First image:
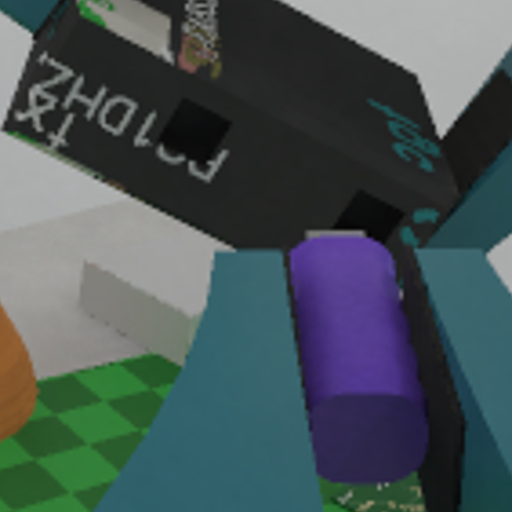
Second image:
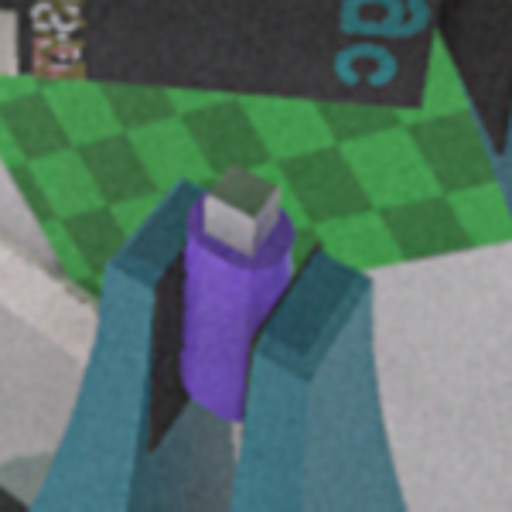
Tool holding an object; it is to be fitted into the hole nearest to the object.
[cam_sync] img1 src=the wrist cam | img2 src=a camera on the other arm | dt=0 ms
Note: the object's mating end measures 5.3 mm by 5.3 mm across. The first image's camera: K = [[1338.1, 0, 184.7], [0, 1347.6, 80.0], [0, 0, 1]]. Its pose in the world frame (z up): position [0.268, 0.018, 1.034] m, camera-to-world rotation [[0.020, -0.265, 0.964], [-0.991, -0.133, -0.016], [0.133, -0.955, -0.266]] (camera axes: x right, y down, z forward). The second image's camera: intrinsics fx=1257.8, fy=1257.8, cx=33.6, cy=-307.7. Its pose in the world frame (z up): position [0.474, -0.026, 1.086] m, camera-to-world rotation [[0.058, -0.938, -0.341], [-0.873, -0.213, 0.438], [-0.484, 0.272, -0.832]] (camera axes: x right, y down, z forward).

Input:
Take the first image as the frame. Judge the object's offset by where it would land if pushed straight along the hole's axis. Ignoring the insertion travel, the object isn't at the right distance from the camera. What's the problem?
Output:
It's too close to the camera.

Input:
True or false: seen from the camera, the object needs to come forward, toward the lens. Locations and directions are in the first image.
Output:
False

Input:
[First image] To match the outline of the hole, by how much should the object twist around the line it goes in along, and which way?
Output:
Clockwise, 30°.

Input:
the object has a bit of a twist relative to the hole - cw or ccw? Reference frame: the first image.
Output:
ccw

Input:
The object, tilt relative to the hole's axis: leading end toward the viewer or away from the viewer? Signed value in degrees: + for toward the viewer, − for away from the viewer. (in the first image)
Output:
0

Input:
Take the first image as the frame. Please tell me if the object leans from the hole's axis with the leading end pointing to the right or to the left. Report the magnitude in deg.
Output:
0°
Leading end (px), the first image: [334, 253]
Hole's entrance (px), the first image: [367, 222]
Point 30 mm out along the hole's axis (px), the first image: [402, 388]
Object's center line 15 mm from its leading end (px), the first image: [349, 342]
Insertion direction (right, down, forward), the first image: [0.03, -0.38, 0.92]
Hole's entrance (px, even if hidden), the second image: [327, 58]
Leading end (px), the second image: [243, 190]
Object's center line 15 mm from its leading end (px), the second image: [235, 296]
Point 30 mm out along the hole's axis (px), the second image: [301, 283]
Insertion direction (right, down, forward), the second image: [-0.01, -0.90, -0.43]
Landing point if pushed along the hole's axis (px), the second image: [254, 67]
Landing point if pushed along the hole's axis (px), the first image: [322, 179]
